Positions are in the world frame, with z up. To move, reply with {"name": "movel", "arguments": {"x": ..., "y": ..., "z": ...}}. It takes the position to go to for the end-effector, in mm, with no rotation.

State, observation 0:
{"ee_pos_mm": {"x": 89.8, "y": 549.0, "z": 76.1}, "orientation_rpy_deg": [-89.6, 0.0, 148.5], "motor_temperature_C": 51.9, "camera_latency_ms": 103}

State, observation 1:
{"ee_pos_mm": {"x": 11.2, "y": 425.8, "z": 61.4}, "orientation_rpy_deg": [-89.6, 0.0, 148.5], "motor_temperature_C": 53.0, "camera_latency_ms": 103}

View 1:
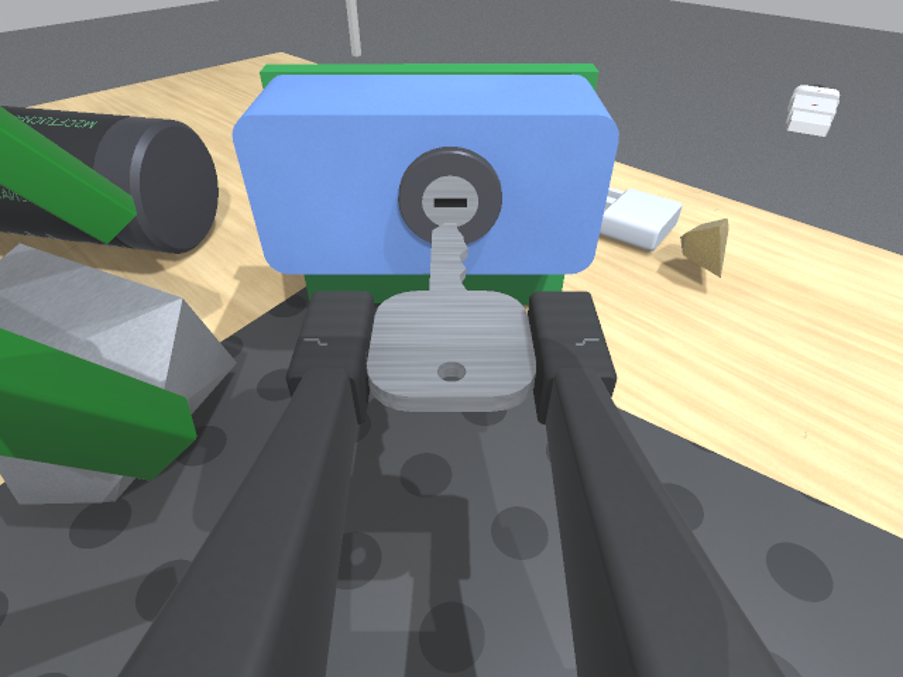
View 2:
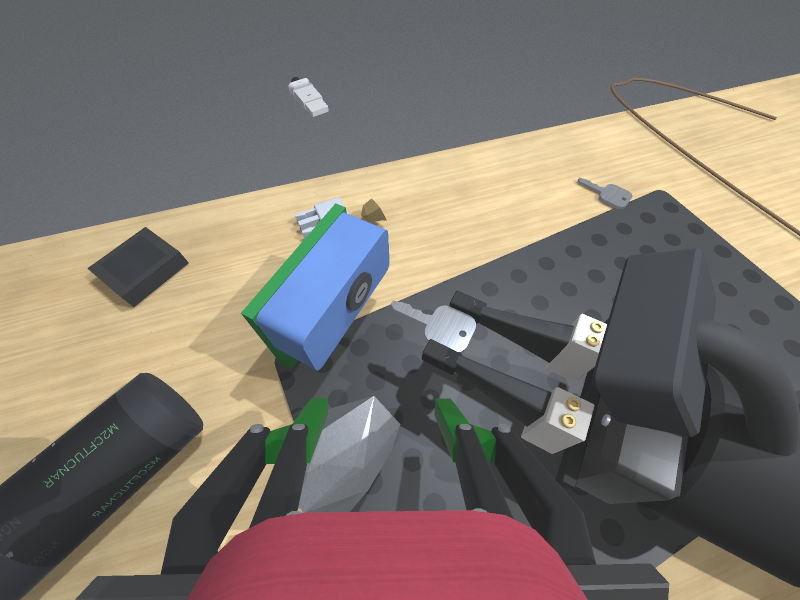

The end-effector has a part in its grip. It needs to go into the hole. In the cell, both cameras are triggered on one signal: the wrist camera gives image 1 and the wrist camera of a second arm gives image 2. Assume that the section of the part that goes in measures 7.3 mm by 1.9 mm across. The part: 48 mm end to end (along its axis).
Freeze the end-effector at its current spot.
{"name": "movel", "arguments": {"x": 11.2, "y": 425.8, "z": 61.4}}
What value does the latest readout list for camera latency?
103 ms
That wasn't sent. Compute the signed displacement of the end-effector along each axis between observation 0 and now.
{"x": -78.6, "y": -123.2, "z": -14.7}
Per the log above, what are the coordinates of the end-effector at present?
{"x": 11.2, "y": 425.8, "z": 61.4}
